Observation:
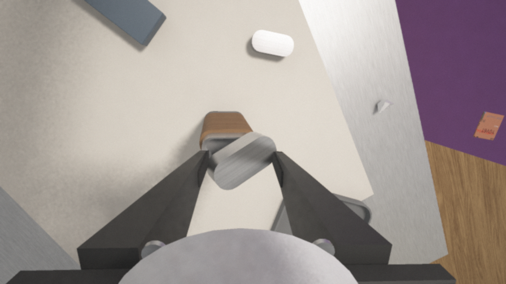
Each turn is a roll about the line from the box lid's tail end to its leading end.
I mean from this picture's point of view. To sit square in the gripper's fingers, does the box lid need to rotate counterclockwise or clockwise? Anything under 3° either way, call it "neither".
clockwise

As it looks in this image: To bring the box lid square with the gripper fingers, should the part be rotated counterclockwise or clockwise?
clockwise

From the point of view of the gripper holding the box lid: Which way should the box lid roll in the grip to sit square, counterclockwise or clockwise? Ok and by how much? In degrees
clockwise, 26°
